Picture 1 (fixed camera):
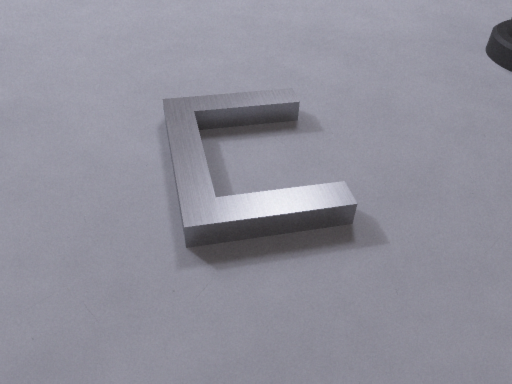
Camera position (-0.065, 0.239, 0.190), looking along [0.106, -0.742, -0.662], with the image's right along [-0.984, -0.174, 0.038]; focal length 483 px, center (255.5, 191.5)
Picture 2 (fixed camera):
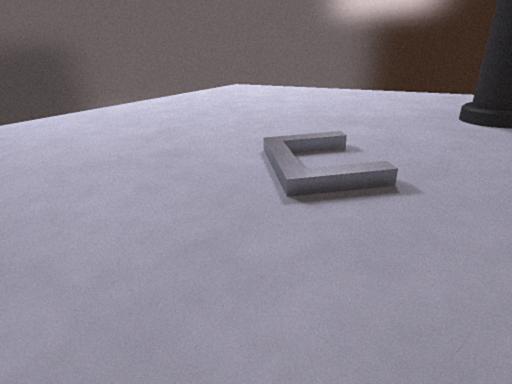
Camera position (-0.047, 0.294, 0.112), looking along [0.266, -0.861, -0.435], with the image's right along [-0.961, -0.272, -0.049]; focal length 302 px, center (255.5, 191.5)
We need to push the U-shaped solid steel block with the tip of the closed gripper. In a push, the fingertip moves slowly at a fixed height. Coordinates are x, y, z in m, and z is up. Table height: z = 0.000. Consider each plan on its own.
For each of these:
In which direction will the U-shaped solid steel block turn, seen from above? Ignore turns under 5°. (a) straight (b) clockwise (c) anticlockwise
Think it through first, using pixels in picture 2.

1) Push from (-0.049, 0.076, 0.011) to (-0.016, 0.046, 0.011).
Center of mass: (307, 158)
Path: (341, 187) to (303, 170)
Looking along the push, its line passes 0.029 m left of the center of mass.
Pushing on the left turns it clockwise.
Answer: b

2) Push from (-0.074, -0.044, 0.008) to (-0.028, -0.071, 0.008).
Center of mass: (307, 158)
Path: (368, 145) to (327, 137)
Looking along the push, its line passes 0.074 m right of the center of mass.
Pushing on the right turns it counterclockwise.
Answer: c

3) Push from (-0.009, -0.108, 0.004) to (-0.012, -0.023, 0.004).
Center of mass: (307, 158)
Path: (314, 132) to (308, 152)
Looking along the push, its line passes 0.001 m right of the center of mass.
That leaves almost no lever to turn it.
Answer: a

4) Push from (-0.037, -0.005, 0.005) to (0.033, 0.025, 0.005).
Center of mass: (307, 158)
Path: (331, 158) to (257, 165)
Looking along the push, its line passes 0.001 m right of the center of mass.
That leaves almost no lever to turn it.
Answer: a

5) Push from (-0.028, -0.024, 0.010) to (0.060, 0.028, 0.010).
Center of mass: (307, 158)
Path: (323, 147) to (230, 160)
Looking along the push, its line passes 0.019 m right of the center of mass.
Pushing on the right turns it counterclockwise.
Answer: c

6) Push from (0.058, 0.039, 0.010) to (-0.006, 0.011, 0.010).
Center of mass: (307, 158)
Path: (227, 164) to (298, 158)
Looking along the push, its line passes 0.002 m right of the center of mass.
That leaves almost no lever to turn it.
Answer: a
